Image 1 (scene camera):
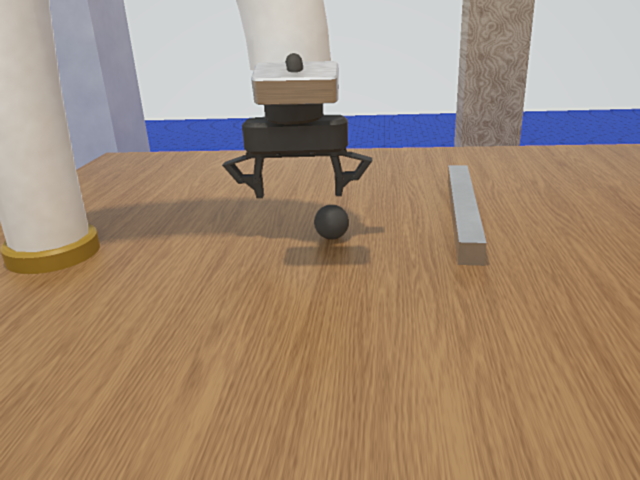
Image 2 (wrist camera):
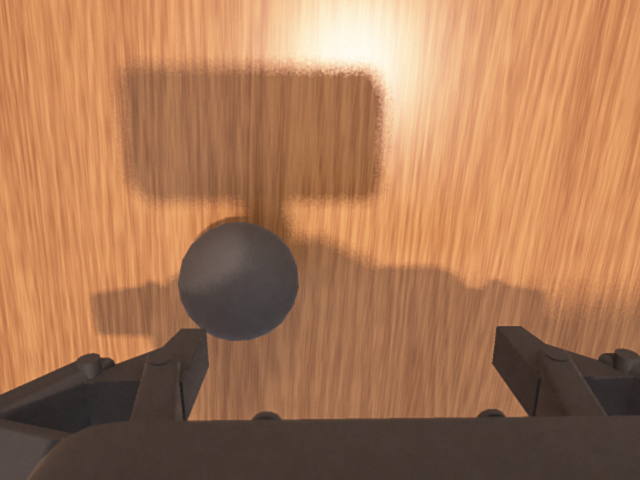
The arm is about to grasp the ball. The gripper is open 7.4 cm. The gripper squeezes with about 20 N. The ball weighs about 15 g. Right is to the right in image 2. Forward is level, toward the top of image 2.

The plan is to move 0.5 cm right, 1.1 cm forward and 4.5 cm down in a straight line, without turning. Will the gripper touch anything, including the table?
Yes
